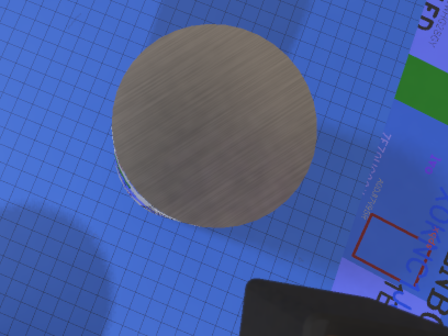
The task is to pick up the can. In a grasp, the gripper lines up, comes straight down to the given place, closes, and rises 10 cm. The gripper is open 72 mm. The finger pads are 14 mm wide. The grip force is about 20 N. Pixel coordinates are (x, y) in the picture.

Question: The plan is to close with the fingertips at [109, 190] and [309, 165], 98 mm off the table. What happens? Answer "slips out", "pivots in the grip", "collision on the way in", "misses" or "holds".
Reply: holds
